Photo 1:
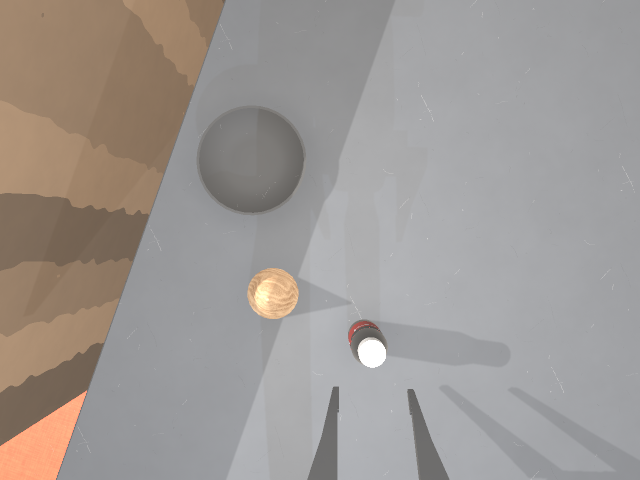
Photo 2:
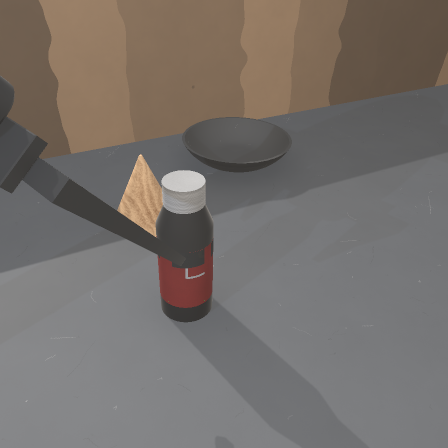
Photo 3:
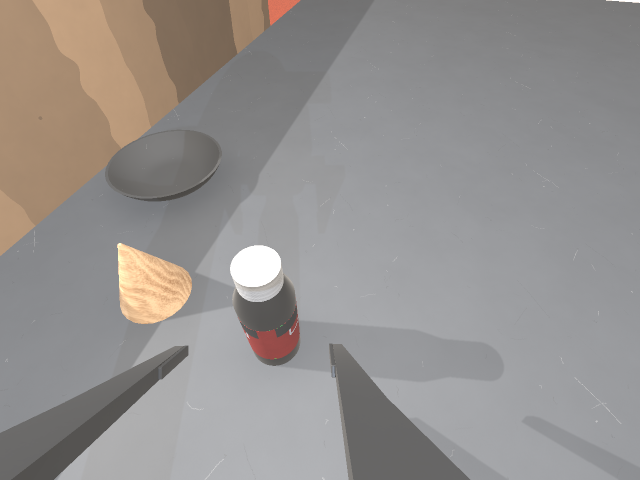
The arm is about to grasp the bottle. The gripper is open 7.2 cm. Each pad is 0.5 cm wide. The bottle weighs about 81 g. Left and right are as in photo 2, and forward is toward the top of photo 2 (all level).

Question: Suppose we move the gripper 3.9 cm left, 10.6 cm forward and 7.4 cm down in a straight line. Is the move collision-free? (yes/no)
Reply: no
